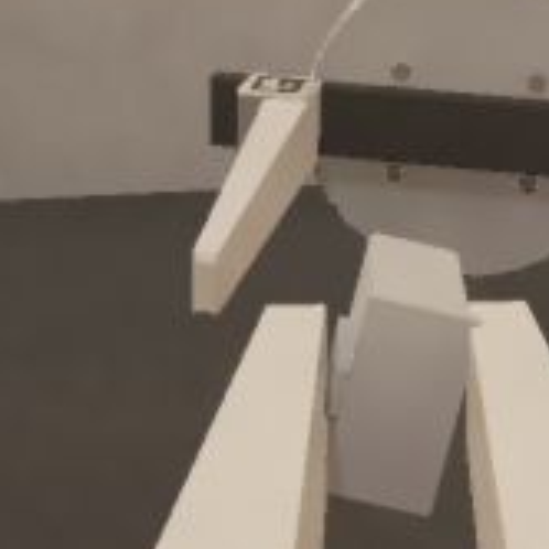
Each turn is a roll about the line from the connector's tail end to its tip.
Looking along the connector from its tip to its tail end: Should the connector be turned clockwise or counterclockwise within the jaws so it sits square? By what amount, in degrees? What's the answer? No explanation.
Clockwise, 15 degrees

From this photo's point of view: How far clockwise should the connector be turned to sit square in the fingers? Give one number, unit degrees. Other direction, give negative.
-15

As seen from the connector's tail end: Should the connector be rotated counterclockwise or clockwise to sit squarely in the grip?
Counterclockwise
